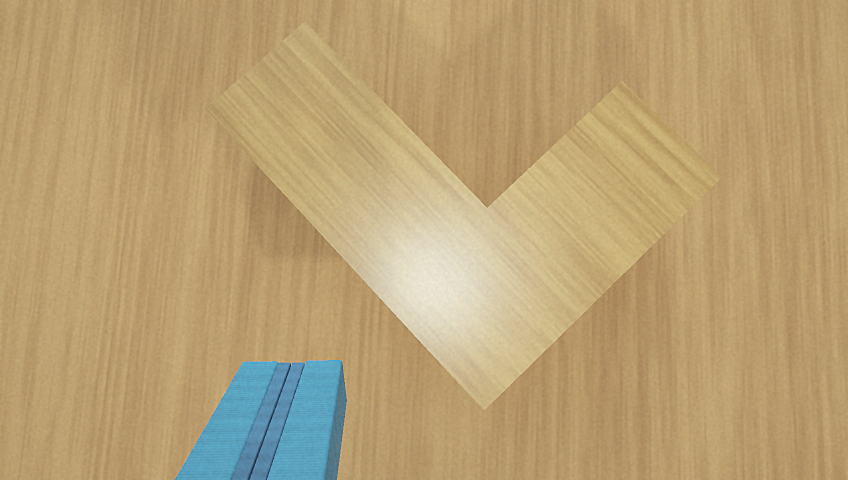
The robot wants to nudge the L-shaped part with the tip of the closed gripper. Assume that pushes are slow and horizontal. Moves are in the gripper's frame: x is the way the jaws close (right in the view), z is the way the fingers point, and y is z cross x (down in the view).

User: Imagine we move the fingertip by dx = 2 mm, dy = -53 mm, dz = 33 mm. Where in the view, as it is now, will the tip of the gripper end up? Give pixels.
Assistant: (310, 66)

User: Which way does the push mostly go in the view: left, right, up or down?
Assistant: up

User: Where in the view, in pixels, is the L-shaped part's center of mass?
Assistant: (454, 214)

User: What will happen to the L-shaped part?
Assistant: It slides, and turns clockwise by about 30° (seen from above).
